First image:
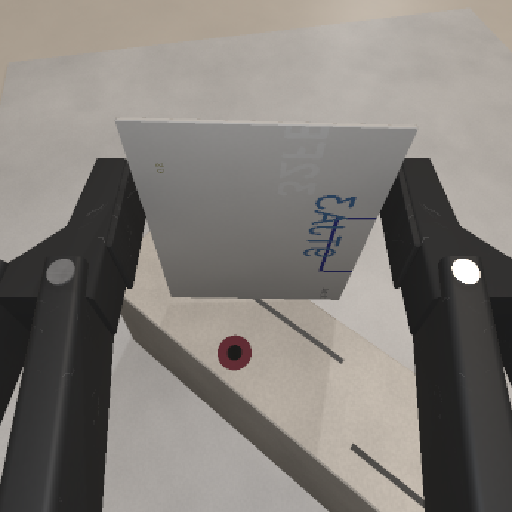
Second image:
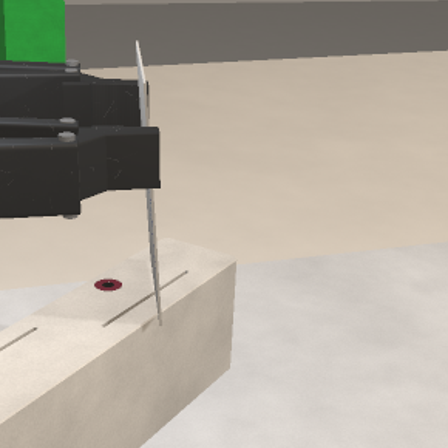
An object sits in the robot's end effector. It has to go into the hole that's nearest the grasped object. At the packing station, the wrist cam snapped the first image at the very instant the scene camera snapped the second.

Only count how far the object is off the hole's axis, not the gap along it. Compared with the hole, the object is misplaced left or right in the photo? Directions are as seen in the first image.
Left
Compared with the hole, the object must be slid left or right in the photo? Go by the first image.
Right
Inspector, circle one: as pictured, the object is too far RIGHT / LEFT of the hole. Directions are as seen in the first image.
Left
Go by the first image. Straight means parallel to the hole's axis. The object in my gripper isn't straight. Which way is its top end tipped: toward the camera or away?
Toward the camera.
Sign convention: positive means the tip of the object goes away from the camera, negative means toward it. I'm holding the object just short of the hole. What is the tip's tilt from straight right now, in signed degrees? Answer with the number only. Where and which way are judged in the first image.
4
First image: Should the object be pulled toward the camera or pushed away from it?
pulled
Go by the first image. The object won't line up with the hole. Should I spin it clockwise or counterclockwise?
Spin it 37° clockwise.
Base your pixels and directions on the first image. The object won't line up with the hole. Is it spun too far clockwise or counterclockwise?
It's spun 37° too far counterclockwise.
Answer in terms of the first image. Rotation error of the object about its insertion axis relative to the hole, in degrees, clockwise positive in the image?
-37
